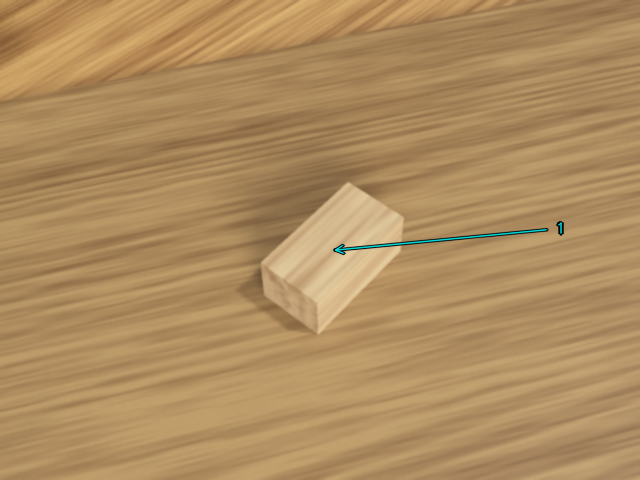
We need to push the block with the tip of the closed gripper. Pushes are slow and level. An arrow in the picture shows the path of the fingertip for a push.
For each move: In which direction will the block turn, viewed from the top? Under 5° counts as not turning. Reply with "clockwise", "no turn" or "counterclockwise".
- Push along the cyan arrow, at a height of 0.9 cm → counterclockwise
